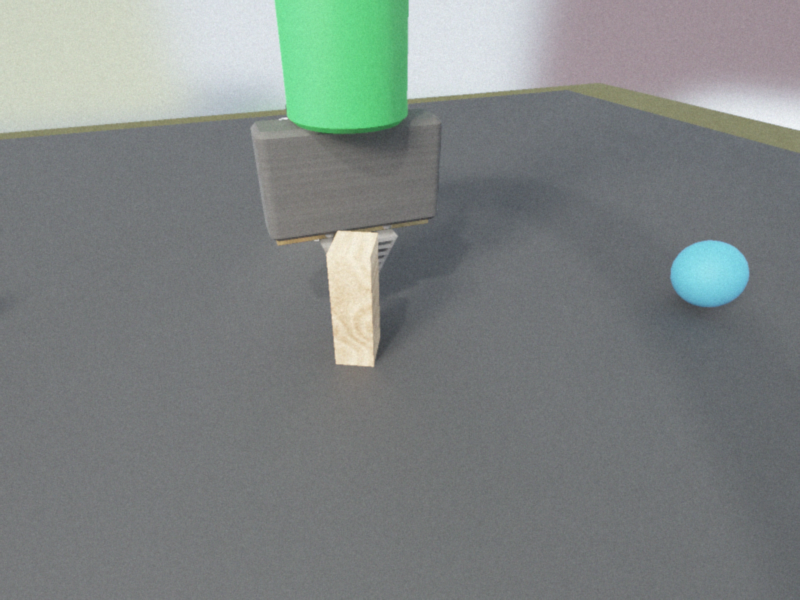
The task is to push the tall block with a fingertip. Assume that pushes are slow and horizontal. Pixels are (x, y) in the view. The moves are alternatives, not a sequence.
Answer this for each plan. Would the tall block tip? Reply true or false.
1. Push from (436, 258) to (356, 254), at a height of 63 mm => true
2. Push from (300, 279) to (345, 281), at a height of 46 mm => true
